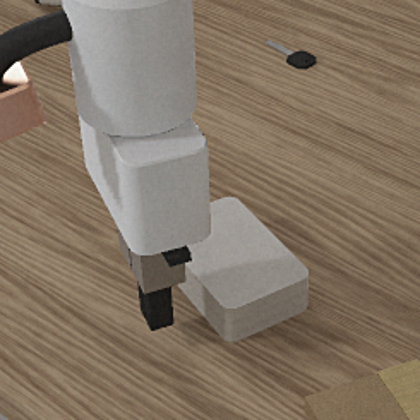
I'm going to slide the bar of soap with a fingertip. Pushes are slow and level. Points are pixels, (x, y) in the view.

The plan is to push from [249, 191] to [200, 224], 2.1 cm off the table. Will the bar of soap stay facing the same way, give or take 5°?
No
